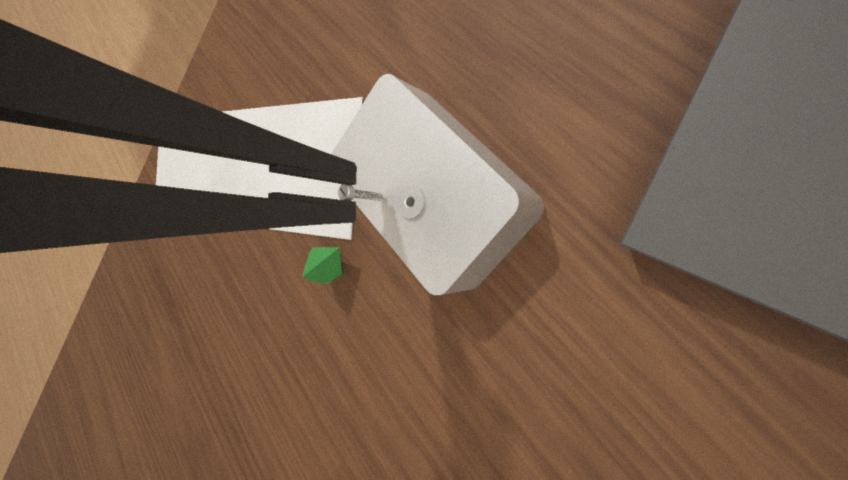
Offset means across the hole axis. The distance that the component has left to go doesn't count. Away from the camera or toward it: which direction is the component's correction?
Toward the camera.
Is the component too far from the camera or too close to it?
Too far from the camera, by 13 mm.
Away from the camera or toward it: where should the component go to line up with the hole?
Toward it
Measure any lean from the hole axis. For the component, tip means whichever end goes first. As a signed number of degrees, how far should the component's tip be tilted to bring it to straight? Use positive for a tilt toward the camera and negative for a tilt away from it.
-4°
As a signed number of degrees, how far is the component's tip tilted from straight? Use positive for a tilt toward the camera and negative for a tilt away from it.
+4°
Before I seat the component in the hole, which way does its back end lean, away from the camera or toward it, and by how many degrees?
Away from the camera, by 4 degrees.
